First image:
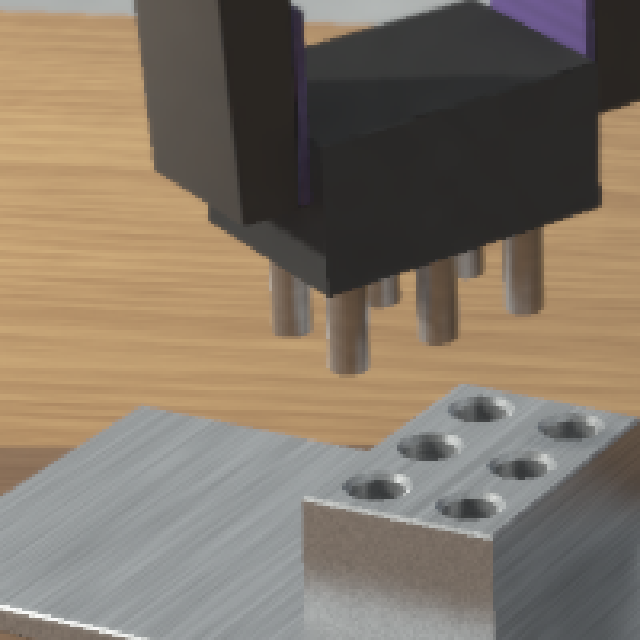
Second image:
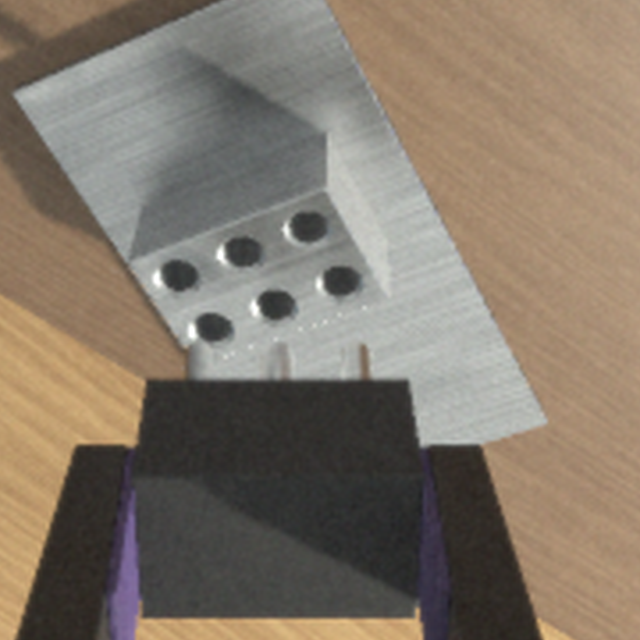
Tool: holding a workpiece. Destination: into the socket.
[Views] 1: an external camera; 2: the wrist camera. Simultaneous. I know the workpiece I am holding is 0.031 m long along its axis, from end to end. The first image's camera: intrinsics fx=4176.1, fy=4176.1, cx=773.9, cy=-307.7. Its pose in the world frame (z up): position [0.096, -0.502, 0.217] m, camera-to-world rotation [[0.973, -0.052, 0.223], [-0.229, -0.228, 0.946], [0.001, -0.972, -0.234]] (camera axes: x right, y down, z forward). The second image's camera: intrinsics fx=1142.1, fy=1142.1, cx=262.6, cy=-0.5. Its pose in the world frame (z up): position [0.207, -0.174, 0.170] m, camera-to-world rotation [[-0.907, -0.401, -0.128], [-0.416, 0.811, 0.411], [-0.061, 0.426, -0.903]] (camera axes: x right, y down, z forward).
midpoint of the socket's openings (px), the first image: (475, 455)
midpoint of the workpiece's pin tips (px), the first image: (409, 317)
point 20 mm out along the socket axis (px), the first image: (473, 292)
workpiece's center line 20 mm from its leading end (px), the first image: (403, 158)
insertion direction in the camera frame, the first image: [0.00, 0.97, 0.23]
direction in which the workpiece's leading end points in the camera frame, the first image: [0.00, 0.95, 0.31]
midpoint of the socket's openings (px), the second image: (258, 281)
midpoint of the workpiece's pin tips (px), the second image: (277, 386)
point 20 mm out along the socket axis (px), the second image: (250, 368)
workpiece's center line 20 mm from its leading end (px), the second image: (277, 484)
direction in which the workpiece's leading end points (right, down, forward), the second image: [0.01, -0.37, 0.93]
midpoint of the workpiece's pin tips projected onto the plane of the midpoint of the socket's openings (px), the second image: (282, 318)
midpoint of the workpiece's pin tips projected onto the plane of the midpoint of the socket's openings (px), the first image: (411, 443)
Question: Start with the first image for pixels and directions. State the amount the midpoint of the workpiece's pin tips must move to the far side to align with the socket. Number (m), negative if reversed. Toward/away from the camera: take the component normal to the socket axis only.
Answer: -0.0041
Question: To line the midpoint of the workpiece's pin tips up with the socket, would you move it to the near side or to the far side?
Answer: near side
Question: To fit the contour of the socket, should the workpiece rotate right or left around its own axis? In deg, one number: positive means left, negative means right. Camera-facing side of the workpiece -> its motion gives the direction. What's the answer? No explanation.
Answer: -26
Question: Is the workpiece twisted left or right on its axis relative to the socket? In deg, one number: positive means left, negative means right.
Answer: 26
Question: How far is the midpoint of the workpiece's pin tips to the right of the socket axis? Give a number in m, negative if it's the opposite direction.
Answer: -0.0073
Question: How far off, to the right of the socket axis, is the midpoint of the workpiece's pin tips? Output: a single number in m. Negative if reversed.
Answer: -0.0073
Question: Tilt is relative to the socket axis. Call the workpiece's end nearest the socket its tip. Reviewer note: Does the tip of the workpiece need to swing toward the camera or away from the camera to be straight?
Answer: The tip needs to swing 4° toward the camera.
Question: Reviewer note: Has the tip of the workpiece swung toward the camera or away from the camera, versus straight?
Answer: The tip has swung 4° away from the camera.
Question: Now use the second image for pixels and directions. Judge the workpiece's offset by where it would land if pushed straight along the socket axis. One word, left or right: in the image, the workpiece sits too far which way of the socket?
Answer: right
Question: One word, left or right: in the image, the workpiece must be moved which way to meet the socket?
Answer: left
